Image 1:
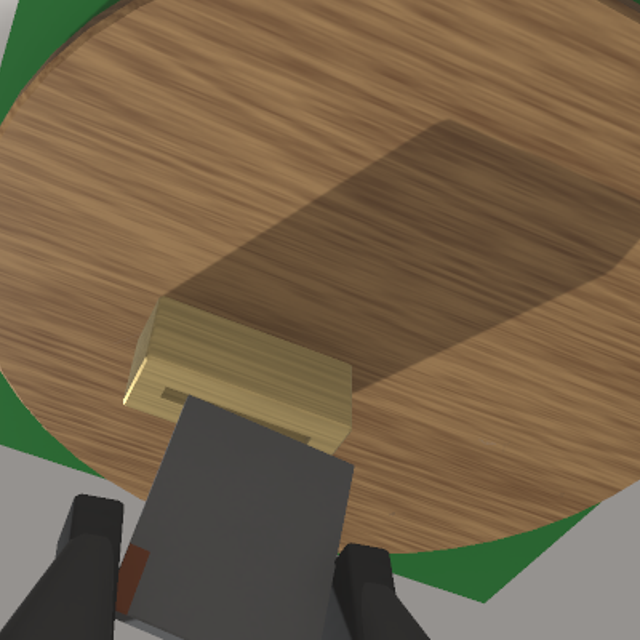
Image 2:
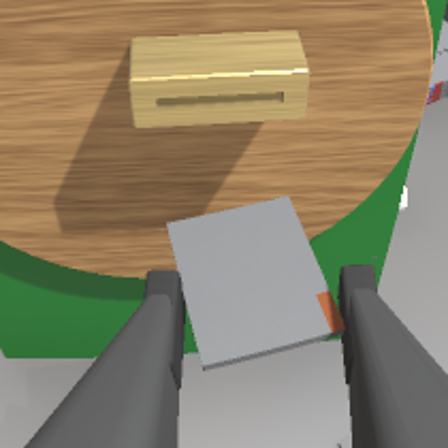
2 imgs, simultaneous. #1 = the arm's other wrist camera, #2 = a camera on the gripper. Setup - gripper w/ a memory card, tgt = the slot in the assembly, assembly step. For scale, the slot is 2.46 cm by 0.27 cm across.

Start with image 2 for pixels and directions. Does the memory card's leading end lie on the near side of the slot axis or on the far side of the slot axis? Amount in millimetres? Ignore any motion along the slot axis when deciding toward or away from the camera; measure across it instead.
15.6 mm to the far side

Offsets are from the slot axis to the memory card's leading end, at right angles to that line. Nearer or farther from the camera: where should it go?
nearer

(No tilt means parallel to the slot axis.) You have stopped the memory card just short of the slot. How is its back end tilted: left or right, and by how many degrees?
Right, 8.6°

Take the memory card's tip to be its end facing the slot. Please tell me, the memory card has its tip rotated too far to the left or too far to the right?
Too far to the left.

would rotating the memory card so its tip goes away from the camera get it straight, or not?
no

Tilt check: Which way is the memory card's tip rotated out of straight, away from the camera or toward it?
The tip is rotated 1.8° away from the camera.

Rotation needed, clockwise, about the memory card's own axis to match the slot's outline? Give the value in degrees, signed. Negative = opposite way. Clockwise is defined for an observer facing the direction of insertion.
3.8

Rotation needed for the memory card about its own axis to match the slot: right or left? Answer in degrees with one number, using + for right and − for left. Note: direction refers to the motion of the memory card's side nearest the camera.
3.8
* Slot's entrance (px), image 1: (236, 417)
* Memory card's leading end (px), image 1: (269, 433)
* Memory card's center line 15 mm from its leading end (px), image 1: (242, 524)
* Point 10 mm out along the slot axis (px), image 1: (230, 469)
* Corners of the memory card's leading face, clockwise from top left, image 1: (189, 393), (354, 464), (348, 472), (184, 402)
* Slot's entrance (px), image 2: (220, 100)
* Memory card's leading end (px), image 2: (228, 212)
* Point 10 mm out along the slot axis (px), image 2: (224, 135)
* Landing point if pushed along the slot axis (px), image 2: (222, 158)
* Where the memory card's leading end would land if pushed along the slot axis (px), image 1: (276, 354)
